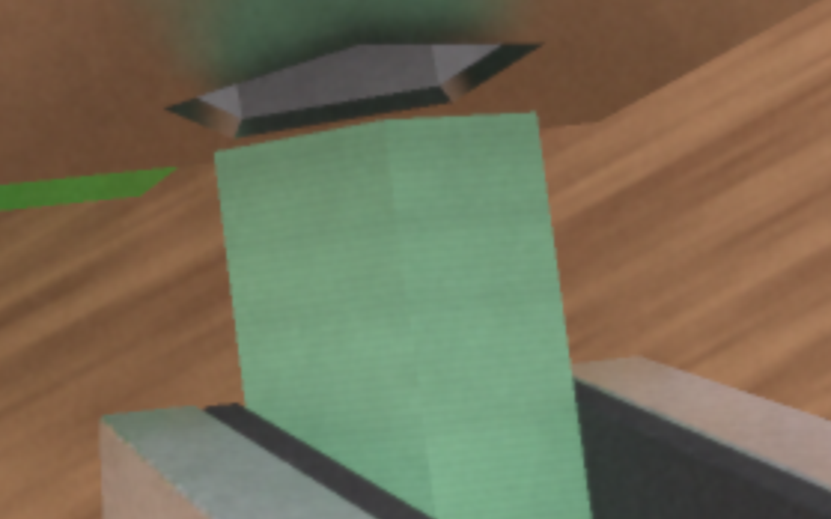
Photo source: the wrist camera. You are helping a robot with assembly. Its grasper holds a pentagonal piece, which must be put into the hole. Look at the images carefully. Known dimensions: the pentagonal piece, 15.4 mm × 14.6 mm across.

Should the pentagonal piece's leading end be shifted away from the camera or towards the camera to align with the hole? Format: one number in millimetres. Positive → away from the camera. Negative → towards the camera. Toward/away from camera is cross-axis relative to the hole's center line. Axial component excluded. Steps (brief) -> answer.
Leading end at (368, 137), hole at (348, 89)
Gap along the axis ≈ 1.9 mm
Pushed straight in, it lands at (361, 100)
Its miss has a component of 13.4 px away from the camera
Scale that way ≈ 4.04 px/mm
Offset = 13.4 / 4.04 = 3.3 mm
Answer: -3.3
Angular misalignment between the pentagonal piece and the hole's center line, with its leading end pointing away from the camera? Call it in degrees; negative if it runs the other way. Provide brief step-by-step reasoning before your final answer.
If it were straight, the pentagonal piece would be seen about 79° from end-on
It's seen about 85° from end-on
Its back end leans 85 - 79 = 6° away from the camera, so its leading end points towards the camera
Answer: -6
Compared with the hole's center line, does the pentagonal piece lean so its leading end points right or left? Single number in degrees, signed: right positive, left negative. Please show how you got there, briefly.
Leading end at (368, 137)
10 mm back along its center line: (394, 336)
If it were straight, that would be at (404, 333)
The difference has a component of 10.1 px left
At about 21.06 px/mm, that's 10.1 / 21.06 = 0.5 mm
Its back end leans asin(0.5 / 10) = 3° that way, so its leading end points right
Answer: 3
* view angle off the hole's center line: 78 deg
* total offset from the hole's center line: 3.4 mm
